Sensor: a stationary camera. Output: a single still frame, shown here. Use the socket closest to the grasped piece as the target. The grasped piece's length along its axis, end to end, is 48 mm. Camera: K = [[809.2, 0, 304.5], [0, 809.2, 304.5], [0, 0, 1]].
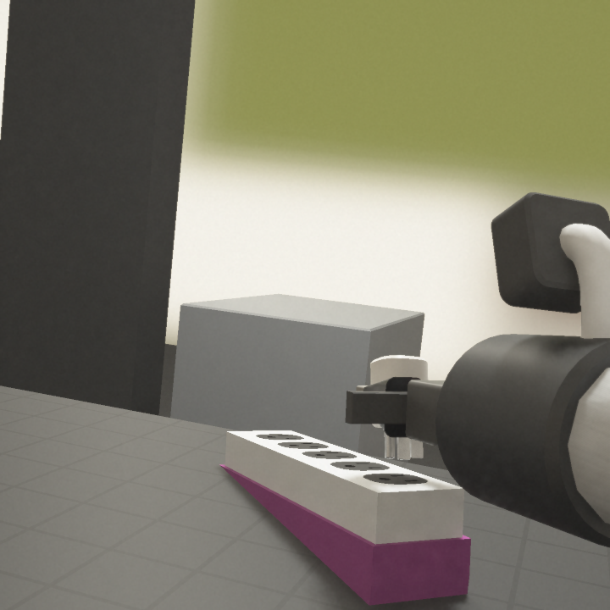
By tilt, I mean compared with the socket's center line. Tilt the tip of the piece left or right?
Left

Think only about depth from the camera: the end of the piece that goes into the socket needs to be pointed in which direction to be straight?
Away from the camera

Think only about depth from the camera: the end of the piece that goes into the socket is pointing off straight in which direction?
Toward the camera

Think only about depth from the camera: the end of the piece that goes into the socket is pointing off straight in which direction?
Toward the camera

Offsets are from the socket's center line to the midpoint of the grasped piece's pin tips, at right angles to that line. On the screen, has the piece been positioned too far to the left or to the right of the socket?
It has been positioned too far to the right.

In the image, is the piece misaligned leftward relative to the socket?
No
